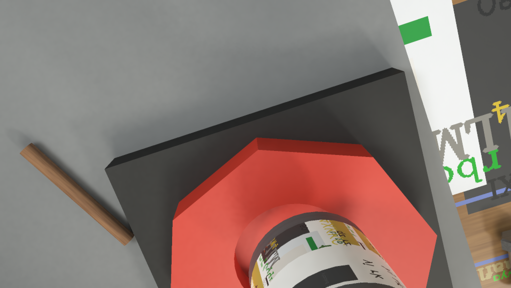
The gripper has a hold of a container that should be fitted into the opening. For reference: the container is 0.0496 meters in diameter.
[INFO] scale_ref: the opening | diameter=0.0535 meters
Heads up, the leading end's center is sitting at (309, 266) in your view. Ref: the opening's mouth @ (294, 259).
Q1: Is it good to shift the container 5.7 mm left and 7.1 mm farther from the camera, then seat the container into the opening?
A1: No. Swing the container's back end 6 degrees left and 2 degrees closer to the camera, pivoting on its leading end. Then make that move, and push it straight in.
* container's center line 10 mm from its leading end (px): (316, 281)
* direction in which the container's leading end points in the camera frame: [-0.14, -0.29, 0.95]
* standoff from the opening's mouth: 19.1 mm
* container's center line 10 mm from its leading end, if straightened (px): (313, 281)
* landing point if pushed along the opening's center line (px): (303, 242)
